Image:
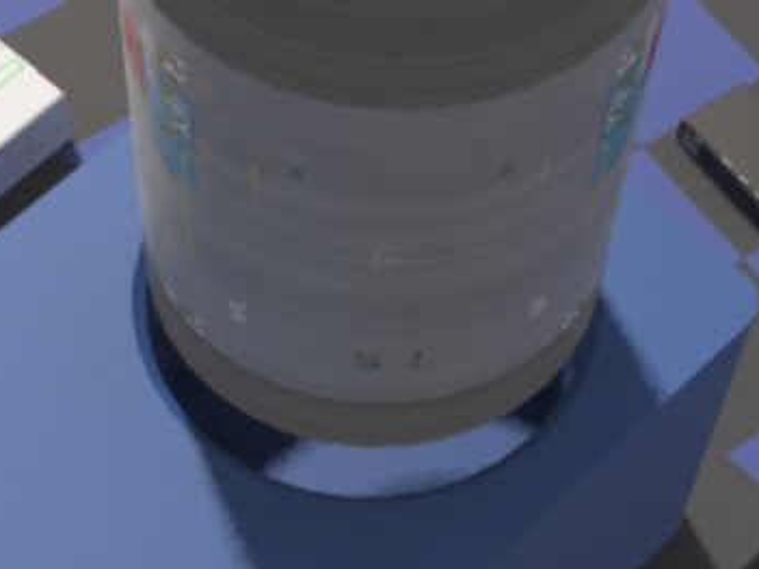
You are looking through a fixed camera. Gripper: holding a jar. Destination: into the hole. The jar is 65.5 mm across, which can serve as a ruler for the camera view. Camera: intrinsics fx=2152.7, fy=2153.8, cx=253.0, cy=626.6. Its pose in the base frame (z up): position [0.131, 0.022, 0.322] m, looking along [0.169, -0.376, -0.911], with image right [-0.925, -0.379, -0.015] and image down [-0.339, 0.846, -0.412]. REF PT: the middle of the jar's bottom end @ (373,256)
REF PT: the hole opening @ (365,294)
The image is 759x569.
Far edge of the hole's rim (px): (376,114)
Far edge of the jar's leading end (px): (383,86)
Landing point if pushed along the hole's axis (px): (370,301)
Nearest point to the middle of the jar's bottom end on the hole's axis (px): (368,249)

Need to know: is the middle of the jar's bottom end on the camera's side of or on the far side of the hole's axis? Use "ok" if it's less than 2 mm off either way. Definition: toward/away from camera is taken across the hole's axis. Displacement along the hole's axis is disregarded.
ok

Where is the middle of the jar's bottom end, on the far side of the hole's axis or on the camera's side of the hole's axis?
Camera's side

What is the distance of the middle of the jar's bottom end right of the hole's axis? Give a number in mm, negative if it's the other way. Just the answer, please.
0.8

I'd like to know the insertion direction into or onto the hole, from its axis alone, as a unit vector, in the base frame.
[0.00, 0.00, -1.00]

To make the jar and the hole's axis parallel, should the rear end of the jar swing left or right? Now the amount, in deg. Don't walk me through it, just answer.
0.0°

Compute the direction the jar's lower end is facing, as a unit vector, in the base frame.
[0.00, 0.00, -1.00]
